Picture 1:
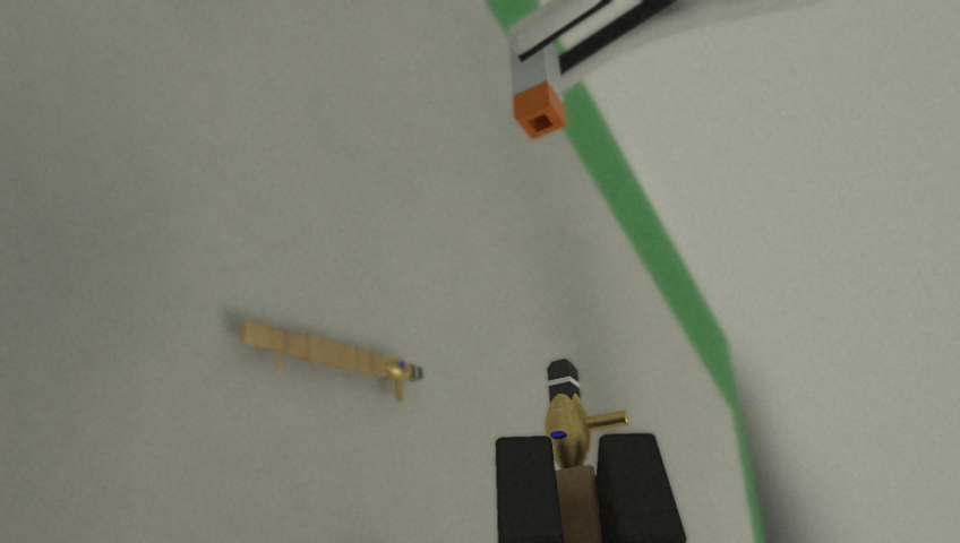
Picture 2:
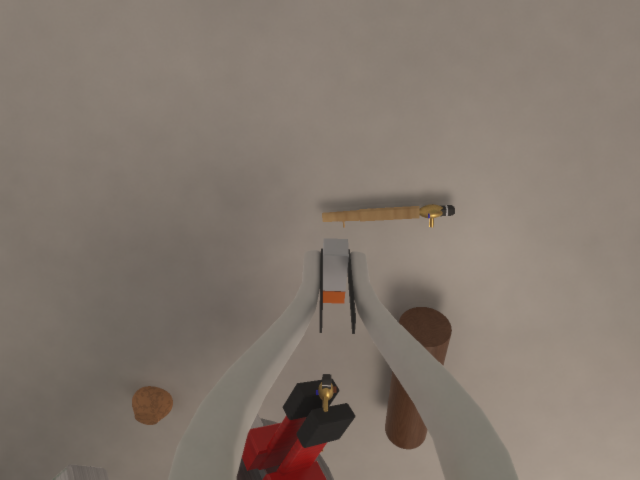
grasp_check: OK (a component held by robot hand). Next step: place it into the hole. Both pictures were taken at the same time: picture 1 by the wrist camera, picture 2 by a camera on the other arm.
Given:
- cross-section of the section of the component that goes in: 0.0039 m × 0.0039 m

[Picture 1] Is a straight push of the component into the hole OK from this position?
Yes. It's lined up and straight, so guide it straight in.
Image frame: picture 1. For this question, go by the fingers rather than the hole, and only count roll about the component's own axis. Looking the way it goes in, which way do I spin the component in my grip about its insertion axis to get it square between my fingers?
Clockwise
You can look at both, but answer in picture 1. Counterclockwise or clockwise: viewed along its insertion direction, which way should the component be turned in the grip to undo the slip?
It should be turned clockwise in the grip.
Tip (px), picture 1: (561, 362)
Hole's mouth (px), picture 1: (540, 123)
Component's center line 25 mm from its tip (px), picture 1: (576, 519)
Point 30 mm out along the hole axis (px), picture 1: (551, 243)
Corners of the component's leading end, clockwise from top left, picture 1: (551, 361), (565, 357), (572, 362), (558, 366)
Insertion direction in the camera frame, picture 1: [-0.02, -0.86, 0.51]
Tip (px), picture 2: (326, 376)
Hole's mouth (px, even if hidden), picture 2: (332, 295)
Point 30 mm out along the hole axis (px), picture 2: (329, 344)
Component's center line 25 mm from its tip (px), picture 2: (324, 405)
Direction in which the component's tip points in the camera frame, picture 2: [0.03, -0.74, -0.67]
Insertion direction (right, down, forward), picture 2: [0.03, -0.74, -0.67]
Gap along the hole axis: 53.6 mm
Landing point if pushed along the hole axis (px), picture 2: (332, 295)
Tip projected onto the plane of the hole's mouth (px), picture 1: (540, 123)
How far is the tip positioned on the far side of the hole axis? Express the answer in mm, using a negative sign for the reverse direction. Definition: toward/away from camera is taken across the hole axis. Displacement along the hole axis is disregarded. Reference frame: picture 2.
0.1
